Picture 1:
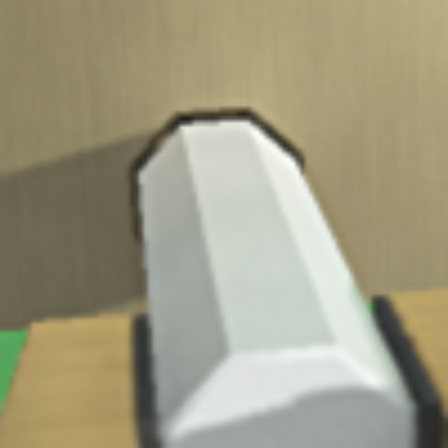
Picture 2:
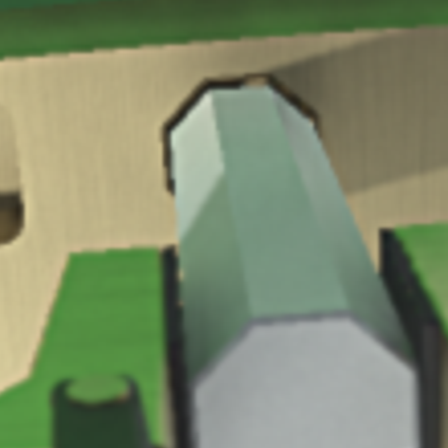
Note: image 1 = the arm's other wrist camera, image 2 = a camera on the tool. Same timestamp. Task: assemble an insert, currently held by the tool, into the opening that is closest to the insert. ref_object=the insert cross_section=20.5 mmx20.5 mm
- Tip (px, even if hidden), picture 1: (218, 197)
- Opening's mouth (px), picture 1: (218, 194)
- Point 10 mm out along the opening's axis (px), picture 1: (223, 214)
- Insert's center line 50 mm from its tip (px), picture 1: (252, 322)
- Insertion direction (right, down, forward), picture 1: [-0.01, -0.36, 0.93]
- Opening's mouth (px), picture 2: (242, 152)
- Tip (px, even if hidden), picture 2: (243, 155)
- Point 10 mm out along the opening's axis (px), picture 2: (247, 171)
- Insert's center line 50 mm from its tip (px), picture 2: (272, 277)
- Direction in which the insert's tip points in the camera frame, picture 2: [-0.01, -0.36, 0.93]
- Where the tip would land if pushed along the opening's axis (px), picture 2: (242, 152)
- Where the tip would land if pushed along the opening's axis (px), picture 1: (218, 194)
